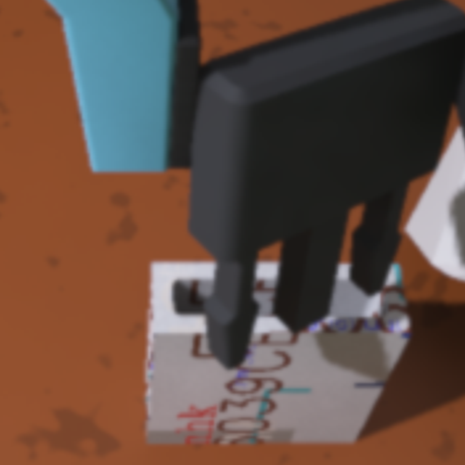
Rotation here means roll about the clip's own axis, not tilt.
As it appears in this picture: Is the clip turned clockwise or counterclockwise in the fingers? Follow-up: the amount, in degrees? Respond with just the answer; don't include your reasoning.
Counterclockwise, 31.9°
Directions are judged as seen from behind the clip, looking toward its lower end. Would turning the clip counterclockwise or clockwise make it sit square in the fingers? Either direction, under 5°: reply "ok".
Clockwise
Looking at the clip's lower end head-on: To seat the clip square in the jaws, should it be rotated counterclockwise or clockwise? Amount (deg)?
Counterclockwise, 31.9°
